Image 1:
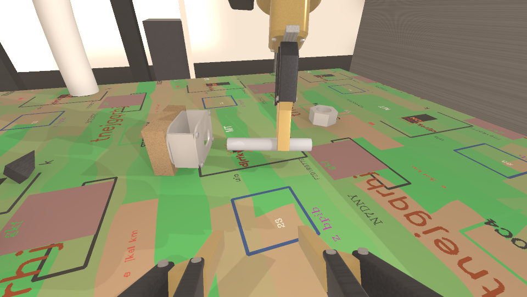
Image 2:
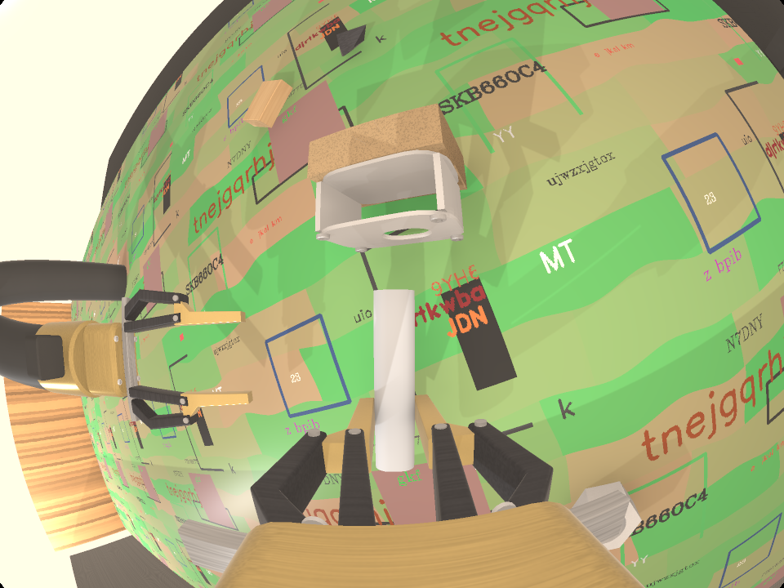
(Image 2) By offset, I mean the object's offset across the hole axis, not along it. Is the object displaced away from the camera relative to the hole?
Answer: Yes
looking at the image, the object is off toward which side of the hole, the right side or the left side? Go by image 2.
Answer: the left side
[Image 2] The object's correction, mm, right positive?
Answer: 7 mm
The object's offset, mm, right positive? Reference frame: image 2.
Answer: -7 mm
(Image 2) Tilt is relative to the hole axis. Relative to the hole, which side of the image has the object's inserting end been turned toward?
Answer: Right
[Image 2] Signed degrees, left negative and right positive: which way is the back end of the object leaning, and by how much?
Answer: -2°
